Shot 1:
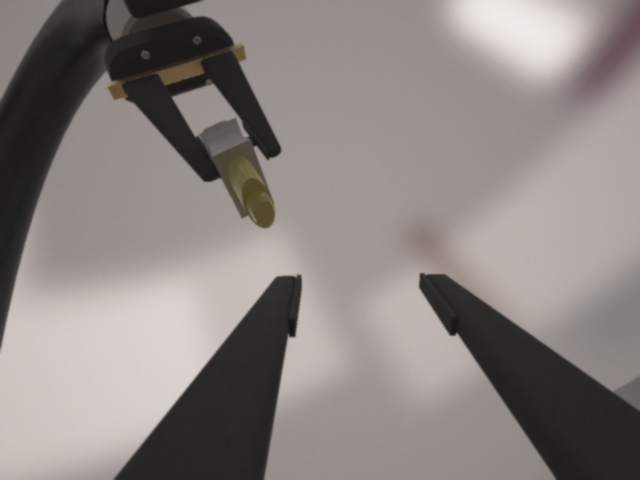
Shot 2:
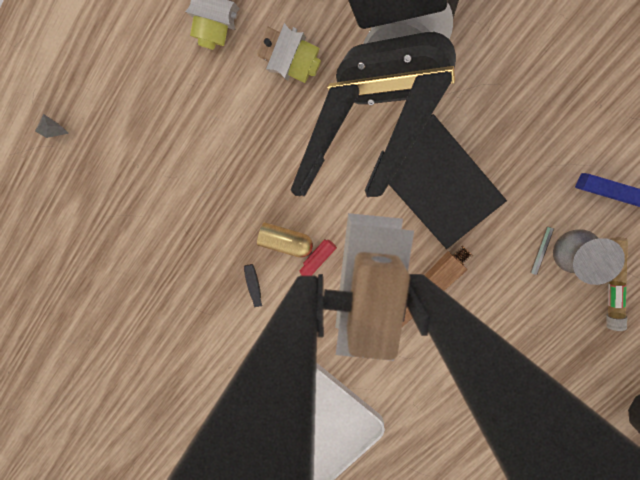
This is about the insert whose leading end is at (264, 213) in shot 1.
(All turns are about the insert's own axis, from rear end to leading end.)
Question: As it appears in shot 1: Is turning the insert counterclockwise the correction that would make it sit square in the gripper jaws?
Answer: no

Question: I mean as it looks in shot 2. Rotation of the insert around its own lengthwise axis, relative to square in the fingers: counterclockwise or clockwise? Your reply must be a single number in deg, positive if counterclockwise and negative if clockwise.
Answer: -6

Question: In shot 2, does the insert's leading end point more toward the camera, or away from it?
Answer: away

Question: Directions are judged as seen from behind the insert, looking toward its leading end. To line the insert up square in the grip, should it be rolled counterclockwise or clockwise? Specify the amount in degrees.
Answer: counterclockwise, 6°
